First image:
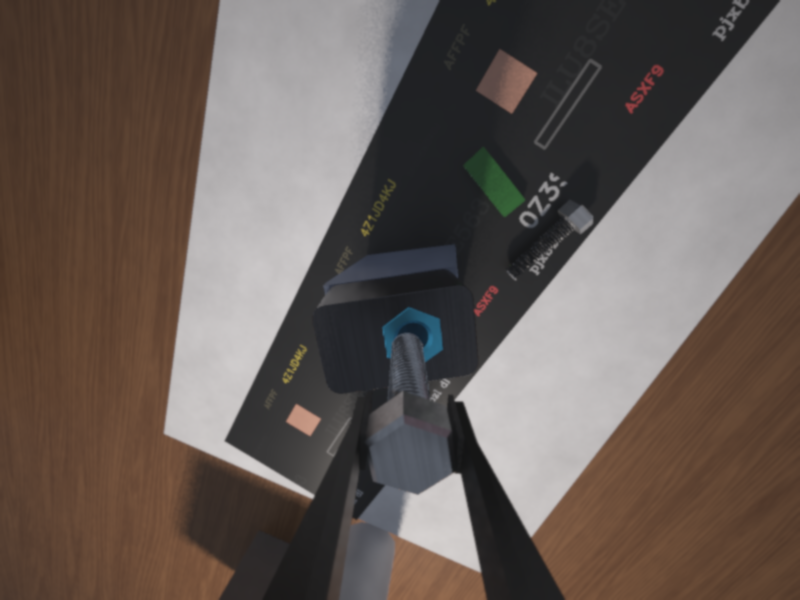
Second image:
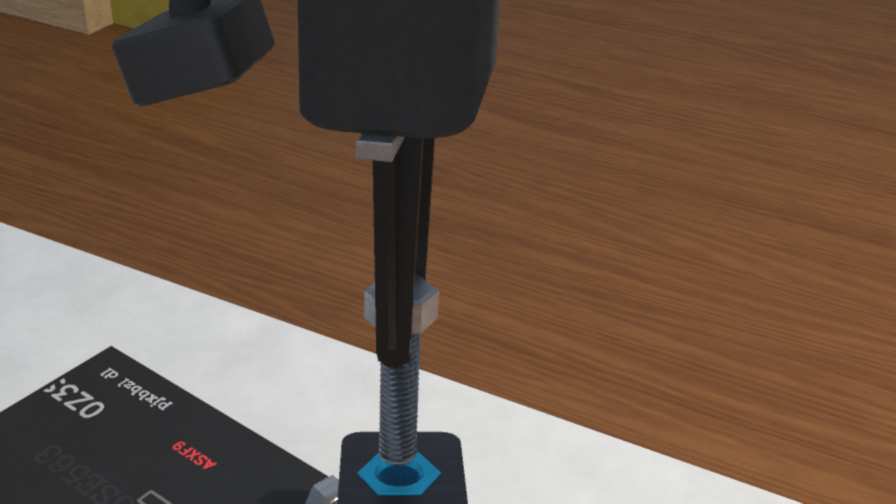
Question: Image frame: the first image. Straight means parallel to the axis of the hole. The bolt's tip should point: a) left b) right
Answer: a
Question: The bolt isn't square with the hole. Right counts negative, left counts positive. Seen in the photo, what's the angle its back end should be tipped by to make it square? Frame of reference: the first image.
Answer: -2.7°
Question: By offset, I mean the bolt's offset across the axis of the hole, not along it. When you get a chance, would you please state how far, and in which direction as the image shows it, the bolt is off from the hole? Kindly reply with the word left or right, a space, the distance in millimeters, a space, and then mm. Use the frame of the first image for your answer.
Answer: left 4.0 mm
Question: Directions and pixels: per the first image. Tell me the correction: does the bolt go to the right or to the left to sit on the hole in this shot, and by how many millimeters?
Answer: To the right, 4.0 millimeters
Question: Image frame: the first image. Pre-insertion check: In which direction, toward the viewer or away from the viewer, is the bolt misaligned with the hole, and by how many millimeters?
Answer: Toward the viewer, 1.0 mm
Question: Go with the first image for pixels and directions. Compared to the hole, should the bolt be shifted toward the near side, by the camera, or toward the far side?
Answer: Toward the far side, 1.0 mm.
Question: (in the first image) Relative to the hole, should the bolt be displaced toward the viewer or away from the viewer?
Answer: Away from the viewer
